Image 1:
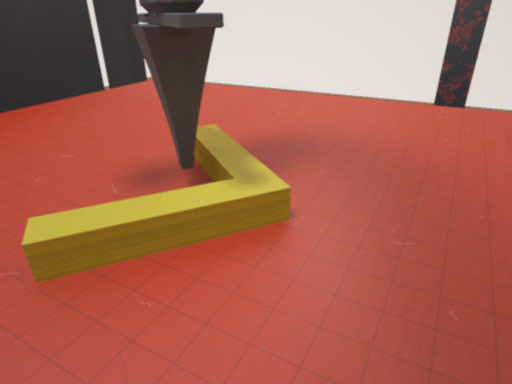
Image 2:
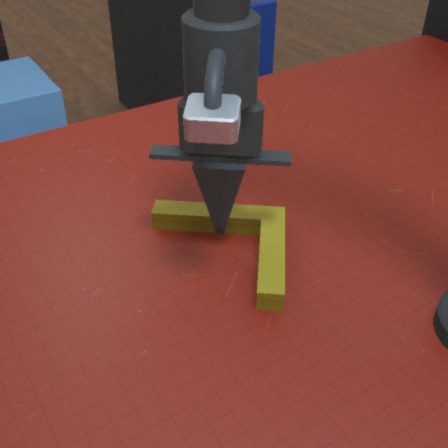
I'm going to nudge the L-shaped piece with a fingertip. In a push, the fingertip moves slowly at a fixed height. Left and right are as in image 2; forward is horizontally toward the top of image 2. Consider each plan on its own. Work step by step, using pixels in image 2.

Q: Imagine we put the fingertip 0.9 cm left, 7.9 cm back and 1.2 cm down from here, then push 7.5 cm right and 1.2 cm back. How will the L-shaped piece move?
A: Center of mass: (240, 236)
Path: (209, 293) to (289, 303)
Looking along the push, its line passes 8.4 cm right of the center of mass.
Pushing on the right turns it counterclockwise.
Answer: It slides, and turns counterclockwise by about 20° (seen from above).

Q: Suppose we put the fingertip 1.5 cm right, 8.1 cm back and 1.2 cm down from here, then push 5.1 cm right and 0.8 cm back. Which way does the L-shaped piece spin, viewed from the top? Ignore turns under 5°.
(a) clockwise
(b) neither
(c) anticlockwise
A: Center of mass: (240, 236)
Path: (235, 294) to (289, 301)
Looking along the push, its line passes 8.2 cm right of the center of mass.
Pushing on the right turns it counterclockwise.
Answer: c

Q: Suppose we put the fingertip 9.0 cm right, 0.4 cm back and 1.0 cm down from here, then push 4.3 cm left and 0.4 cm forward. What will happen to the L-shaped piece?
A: Center of mass: (240, 236)
Path: (305, 242) to (264, 240)
The line of the push goes through the center of mass.
That leaves almost no lever to turn it.
Answer: It slides along with almost no turn.

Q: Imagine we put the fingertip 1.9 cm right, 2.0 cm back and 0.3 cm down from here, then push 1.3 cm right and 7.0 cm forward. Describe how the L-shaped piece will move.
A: Center of mass: (240, 236)
Path: (238, 246) to (248, 207)
Looking along the push, its line passes 0.1 cm right of the center of mass.
That leaves almost no lever to turn it.
Answer: It slides along with almost no turn.

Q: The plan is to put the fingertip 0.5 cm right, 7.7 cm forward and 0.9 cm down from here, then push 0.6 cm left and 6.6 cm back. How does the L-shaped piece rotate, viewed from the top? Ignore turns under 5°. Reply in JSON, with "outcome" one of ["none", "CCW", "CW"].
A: Center of mass: (240, 236)
Path: (224, 198) to (219, 233)
Looking along the push, its line passes 2.3 cm right of the center of mass.
Pushing on the right turns it counterclockwise.
Answer: {"outcome": "CCW"}
